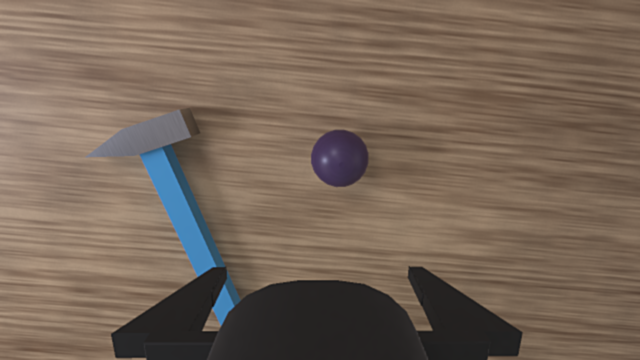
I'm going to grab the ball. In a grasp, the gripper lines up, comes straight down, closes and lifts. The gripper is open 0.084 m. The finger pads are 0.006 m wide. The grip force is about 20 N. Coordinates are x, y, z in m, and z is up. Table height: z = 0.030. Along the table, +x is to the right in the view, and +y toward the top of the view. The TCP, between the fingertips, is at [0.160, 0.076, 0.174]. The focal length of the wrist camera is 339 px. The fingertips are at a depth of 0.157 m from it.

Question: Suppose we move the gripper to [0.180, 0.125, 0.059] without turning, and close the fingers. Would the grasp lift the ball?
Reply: No

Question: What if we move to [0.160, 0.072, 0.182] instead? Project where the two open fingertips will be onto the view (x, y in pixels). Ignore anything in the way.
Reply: [222, 292] and [412, 291]

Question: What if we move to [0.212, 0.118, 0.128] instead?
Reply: [334, 162] and [484, 162]

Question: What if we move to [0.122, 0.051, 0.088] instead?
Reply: [207, 241] and [323, 240]

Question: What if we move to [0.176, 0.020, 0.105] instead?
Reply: [280, 292] and [399, 292]

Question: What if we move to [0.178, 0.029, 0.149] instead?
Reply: [274, 322] and [421, 321]

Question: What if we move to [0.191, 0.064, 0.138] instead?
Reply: [297, 258] and [443, 258]

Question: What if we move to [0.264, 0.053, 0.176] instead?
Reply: [446, 317] and [620, 317]
